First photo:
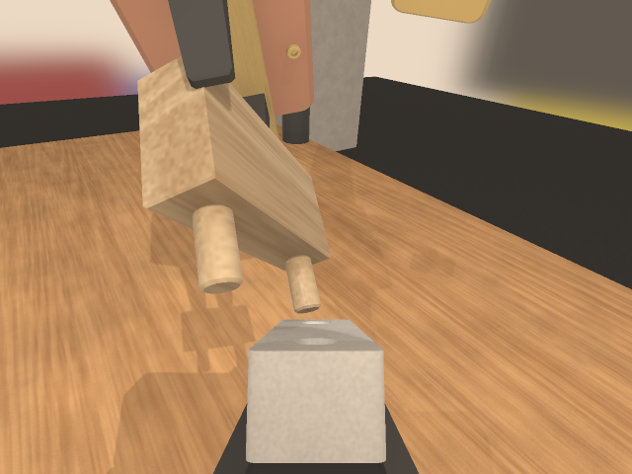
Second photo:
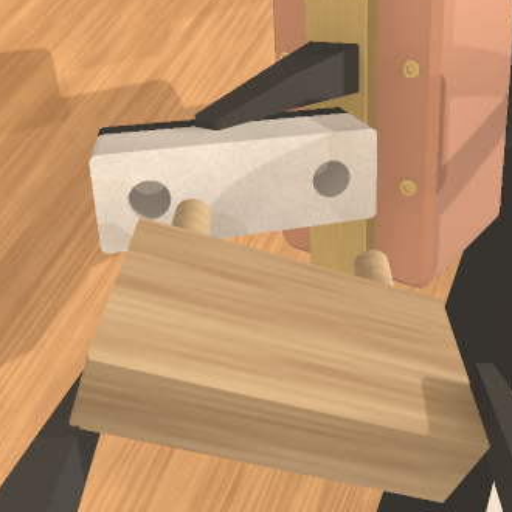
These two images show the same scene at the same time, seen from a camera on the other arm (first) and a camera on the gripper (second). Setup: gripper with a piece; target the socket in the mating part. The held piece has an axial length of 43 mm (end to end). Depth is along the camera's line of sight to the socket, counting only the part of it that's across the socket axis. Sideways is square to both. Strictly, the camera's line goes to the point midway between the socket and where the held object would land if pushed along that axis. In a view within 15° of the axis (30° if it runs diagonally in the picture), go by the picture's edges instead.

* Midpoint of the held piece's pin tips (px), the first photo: (274, 301)
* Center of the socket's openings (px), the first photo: (316, 329)
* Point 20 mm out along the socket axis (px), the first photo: (316, 243)
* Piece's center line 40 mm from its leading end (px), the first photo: (247, 149)
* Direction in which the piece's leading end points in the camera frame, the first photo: [0.22, 0.90, -0.37]
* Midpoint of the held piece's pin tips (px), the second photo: (284, 237)
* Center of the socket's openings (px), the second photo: (244, 189)
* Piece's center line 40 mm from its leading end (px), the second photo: (284, 416)
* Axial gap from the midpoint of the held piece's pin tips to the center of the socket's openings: 6.6 mm
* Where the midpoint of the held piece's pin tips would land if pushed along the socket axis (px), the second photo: (277, 224)
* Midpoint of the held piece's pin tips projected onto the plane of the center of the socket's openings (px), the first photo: (274, 333)
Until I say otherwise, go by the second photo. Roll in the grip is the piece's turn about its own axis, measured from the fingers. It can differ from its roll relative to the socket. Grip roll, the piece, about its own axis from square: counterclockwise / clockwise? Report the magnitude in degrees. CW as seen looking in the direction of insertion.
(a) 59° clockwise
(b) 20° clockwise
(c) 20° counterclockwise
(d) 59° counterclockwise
b
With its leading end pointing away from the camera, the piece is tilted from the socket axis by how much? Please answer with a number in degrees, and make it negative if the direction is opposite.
-7
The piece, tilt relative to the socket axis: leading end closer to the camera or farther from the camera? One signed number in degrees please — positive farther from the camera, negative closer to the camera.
-7
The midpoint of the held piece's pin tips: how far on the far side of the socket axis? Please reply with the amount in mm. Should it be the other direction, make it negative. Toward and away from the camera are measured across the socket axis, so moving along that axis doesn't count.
10.8
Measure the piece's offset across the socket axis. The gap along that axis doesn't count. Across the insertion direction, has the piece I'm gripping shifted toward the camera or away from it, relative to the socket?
It has shifted away from the camera.
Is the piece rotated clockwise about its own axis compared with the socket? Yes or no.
Yes
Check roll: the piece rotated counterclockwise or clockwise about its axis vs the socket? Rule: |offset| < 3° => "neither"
Clockwise
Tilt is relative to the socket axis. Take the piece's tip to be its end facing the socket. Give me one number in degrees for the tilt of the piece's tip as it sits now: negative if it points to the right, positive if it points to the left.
-17°
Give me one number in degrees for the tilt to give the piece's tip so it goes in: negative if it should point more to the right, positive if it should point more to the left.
+17°
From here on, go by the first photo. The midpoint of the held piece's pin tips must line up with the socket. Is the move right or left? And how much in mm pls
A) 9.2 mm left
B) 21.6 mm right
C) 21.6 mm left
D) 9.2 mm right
D
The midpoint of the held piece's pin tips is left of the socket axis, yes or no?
Yes
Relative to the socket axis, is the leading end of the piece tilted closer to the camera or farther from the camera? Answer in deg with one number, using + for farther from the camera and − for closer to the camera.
-14
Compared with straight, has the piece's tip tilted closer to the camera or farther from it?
Closer to the camera.
